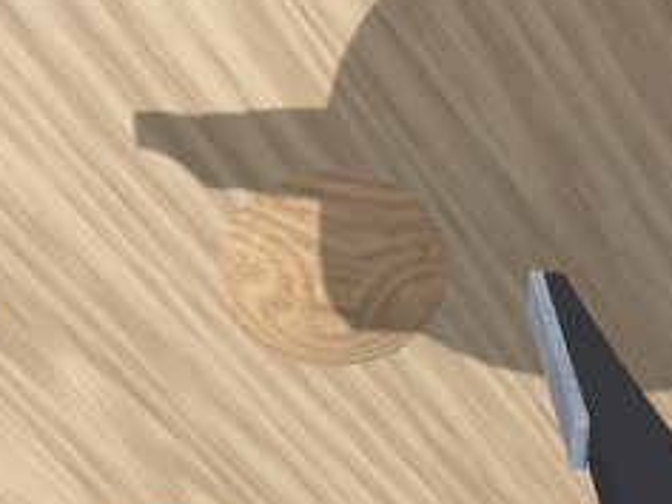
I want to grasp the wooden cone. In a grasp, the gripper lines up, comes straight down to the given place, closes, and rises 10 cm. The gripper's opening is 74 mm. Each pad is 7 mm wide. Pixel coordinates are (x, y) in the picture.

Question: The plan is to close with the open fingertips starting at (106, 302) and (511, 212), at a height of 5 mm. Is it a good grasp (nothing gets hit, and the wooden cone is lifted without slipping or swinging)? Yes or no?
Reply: No
